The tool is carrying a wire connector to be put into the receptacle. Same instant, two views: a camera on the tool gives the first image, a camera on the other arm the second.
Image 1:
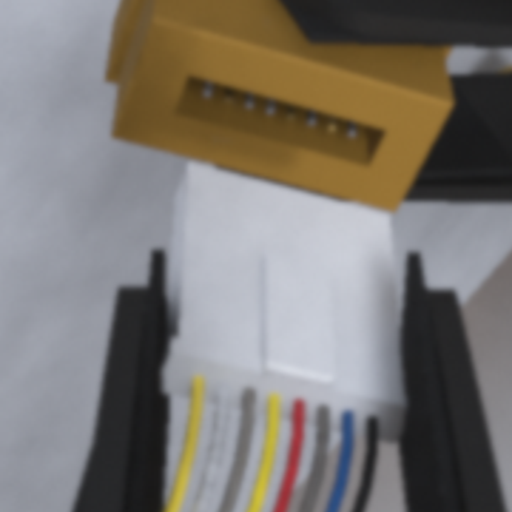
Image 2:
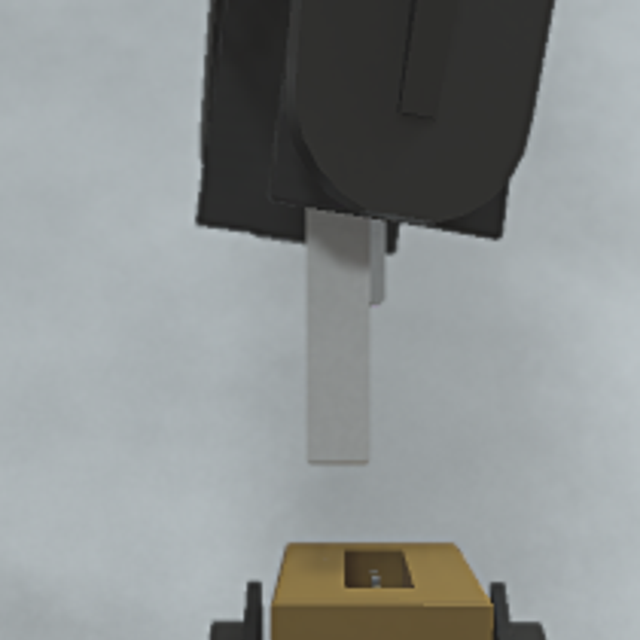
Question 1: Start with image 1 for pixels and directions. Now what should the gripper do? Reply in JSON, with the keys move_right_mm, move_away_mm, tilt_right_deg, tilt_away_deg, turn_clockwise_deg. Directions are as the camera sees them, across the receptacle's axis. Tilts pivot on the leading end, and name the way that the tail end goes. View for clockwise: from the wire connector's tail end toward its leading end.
{"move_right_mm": -0.1, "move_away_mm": -3.7, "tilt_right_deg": 0, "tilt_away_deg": 0, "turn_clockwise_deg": 0}

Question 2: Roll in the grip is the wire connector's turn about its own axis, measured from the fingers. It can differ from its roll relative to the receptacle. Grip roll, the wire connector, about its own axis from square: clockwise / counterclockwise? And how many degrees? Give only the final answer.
Clockwise, 18°
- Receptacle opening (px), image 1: (280, 121)
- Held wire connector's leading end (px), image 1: (283, 203)
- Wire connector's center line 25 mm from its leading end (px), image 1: (286, 369)
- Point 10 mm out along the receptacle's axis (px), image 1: (281, 176)
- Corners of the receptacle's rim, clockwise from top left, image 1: (188, 74), (387, 130), (368, 167), (173, 113)
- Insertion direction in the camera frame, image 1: [-0.02, -0.73, 0.69]
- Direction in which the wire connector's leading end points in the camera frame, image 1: [-0.02, -0.73, 0.69]
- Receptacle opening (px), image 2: (376, 567)
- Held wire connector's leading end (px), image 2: (338, 455)
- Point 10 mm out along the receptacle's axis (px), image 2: (377, 454)
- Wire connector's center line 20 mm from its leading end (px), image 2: (338, 225)
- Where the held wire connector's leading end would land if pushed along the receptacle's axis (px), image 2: (337, 569)
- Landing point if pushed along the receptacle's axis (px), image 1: (281, 147)
